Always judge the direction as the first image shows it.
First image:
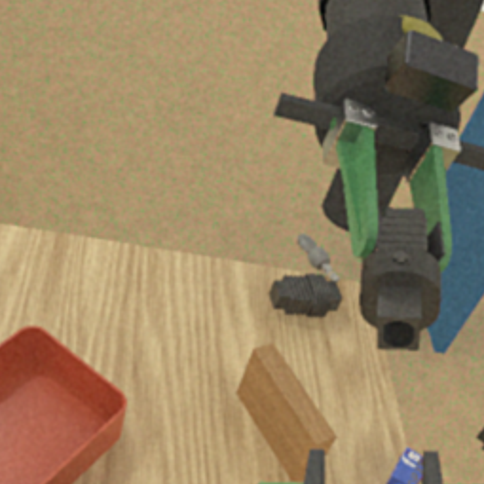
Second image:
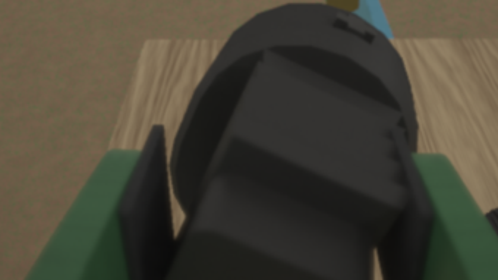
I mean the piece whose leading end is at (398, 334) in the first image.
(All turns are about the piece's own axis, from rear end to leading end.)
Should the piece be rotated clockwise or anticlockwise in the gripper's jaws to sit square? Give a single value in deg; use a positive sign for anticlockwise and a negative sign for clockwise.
-23

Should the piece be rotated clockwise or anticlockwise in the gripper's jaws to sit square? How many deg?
clockwise, 23°
